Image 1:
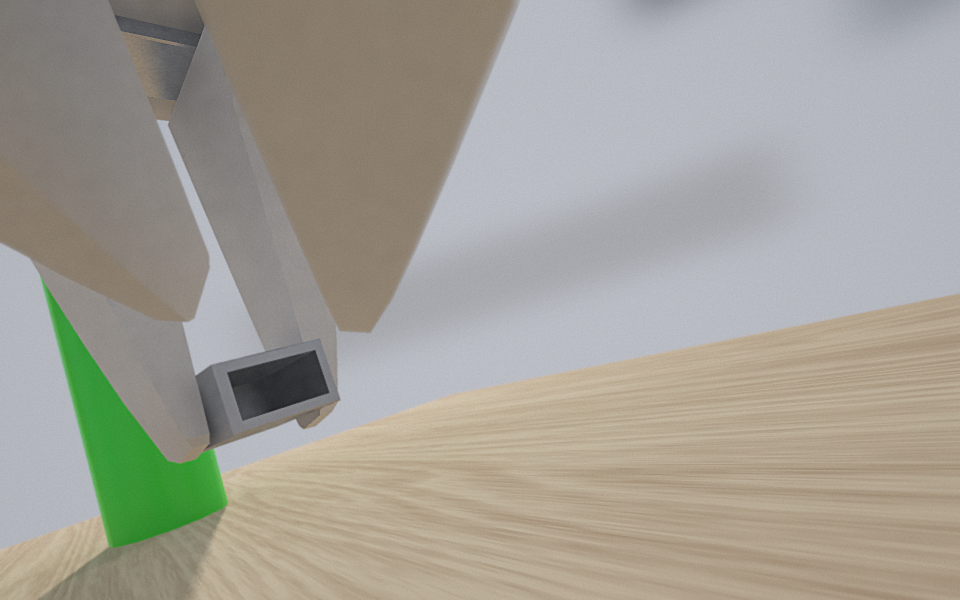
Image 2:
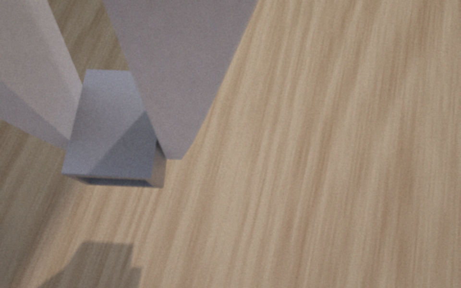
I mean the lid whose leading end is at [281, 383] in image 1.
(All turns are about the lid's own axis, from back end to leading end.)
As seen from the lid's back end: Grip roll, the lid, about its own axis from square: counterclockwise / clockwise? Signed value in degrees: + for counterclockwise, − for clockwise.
-4
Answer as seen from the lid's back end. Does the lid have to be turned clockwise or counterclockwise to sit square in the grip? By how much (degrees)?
4° counterclockwise
